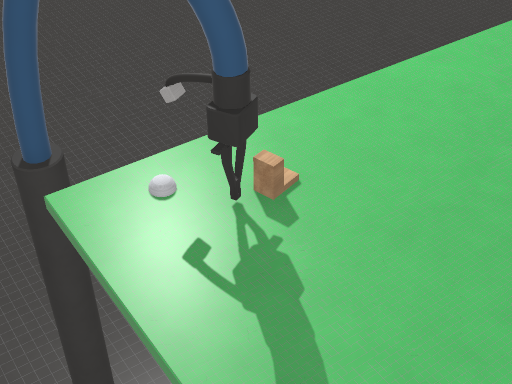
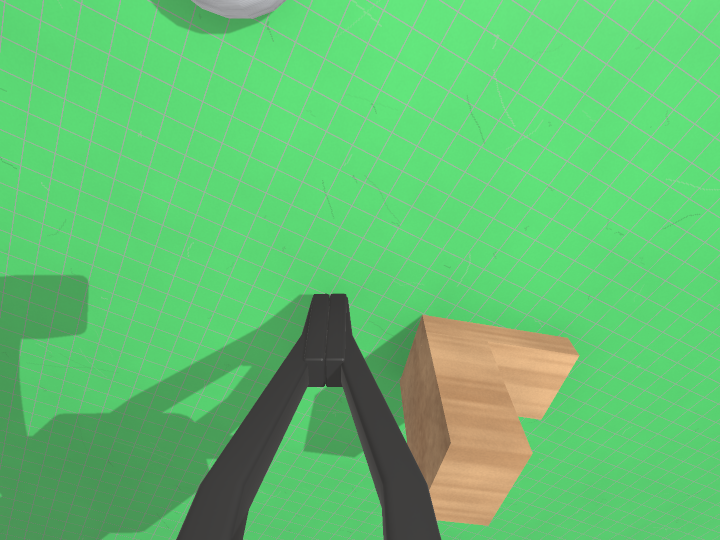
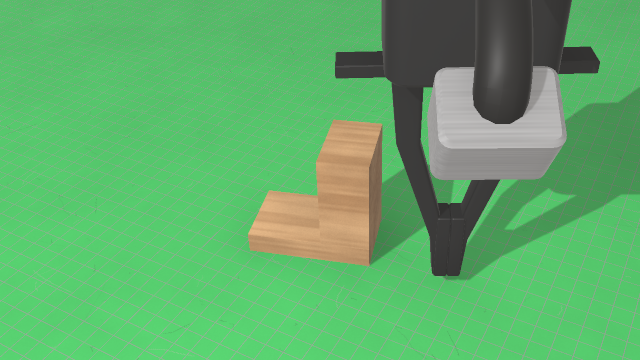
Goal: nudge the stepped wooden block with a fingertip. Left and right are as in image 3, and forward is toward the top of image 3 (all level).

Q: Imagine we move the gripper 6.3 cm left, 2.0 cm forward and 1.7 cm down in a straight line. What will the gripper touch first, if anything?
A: The stepped wooden block
